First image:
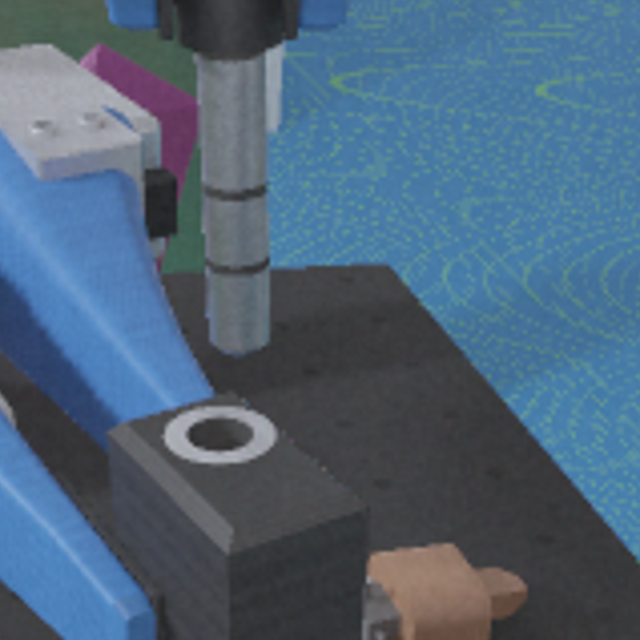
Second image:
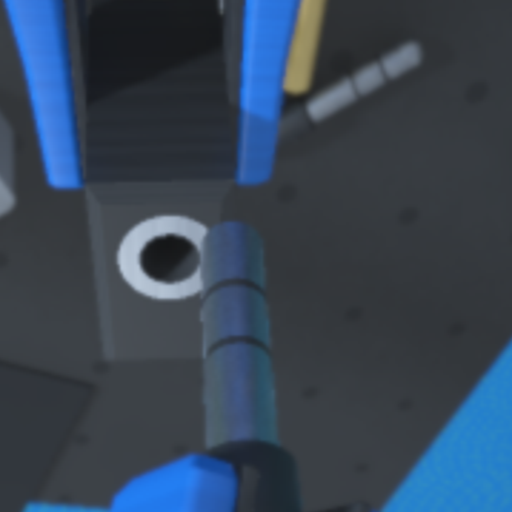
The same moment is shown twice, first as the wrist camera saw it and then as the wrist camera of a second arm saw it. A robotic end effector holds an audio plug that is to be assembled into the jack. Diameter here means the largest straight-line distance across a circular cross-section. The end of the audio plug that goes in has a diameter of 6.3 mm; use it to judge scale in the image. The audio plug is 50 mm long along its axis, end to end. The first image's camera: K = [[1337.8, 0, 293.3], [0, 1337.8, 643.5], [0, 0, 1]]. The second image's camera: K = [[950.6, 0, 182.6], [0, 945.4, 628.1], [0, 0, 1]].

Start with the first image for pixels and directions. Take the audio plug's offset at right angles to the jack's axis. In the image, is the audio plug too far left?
No
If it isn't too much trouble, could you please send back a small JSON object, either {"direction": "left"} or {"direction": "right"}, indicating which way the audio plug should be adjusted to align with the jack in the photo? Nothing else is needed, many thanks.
{"direction": "left"}
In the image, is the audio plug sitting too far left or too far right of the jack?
Right
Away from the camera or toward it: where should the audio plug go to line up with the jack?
Toward it
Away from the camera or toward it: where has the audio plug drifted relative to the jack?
Away from it
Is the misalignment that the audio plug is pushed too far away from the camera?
Yes
